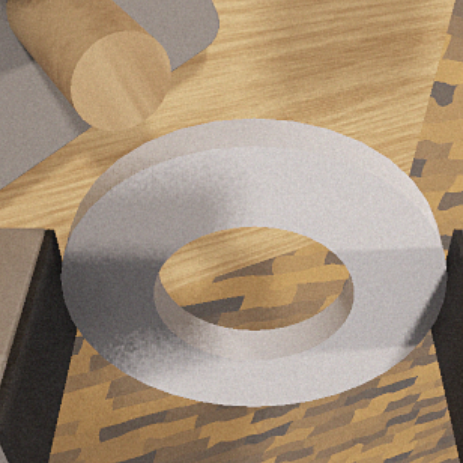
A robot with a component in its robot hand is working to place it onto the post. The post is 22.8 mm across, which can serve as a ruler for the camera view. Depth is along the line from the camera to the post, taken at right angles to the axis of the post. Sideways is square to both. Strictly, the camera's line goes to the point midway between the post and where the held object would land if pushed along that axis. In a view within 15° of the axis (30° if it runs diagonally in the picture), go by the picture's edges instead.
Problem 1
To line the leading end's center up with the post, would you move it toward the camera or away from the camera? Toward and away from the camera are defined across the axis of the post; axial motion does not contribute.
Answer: toward
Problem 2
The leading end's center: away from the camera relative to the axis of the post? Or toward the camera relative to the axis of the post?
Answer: away
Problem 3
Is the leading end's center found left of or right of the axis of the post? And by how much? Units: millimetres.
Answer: left, 5 mm
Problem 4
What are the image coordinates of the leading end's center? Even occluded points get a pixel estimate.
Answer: (254, 269)
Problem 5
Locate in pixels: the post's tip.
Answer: (122, 82)
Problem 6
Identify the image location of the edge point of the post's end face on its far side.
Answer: (151, 115)
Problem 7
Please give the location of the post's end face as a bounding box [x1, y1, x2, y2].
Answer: [71, 30, 170, 130]
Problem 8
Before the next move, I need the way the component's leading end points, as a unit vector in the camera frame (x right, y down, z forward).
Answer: [0.00, -0.70, 0.72]
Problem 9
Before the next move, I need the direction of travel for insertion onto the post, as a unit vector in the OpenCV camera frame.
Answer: [-0.52, -0.57, 0.63]
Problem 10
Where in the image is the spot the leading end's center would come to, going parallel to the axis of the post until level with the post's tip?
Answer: (112, 108)
